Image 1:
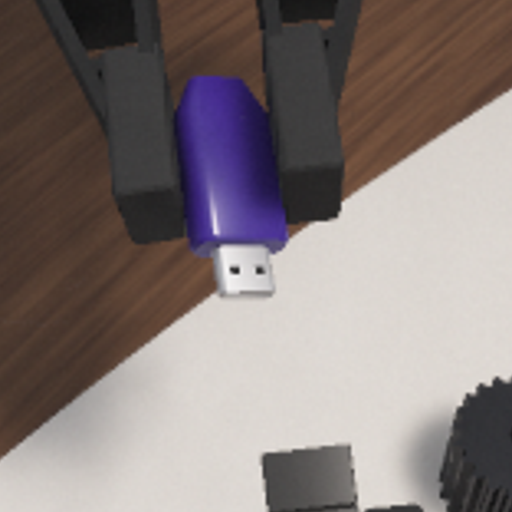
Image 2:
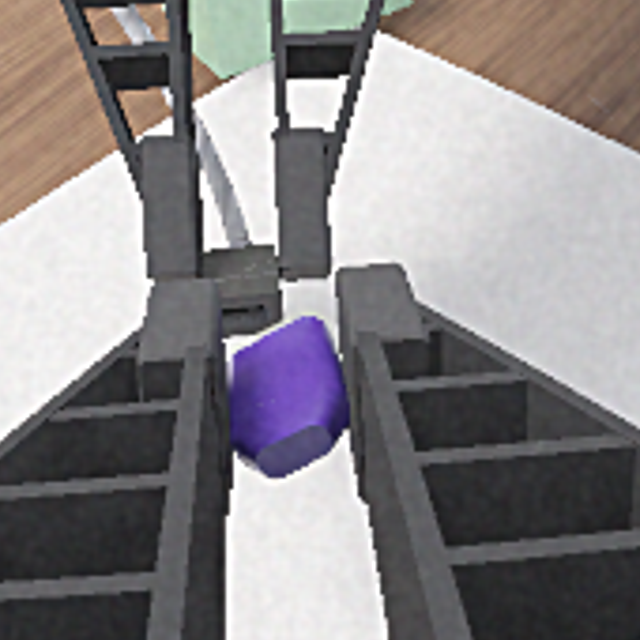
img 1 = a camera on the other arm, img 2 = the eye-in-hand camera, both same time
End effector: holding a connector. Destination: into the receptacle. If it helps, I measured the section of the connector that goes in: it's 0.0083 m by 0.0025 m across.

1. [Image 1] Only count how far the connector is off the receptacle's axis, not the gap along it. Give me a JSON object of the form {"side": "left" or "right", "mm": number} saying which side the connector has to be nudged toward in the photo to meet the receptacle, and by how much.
{"side": "right", "mm": 5.1}
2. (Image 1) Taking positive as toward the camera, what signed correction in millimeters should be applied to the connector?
-5.7 mm
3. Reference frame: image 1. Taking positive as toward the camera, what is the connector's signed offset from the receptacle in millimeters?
+5.7 mm
